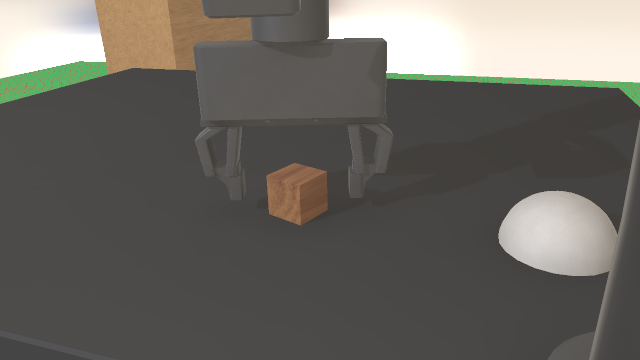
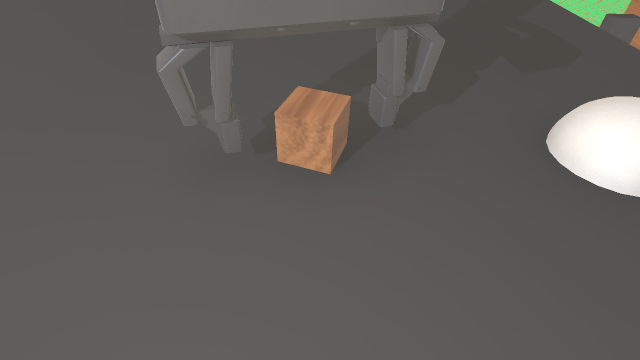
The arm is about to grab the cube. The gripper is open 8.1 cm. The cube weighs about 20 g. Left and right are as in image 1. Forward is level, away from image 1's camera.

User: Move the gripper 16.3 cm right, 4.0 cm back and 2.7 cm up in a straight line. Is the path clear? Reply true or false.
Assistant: false
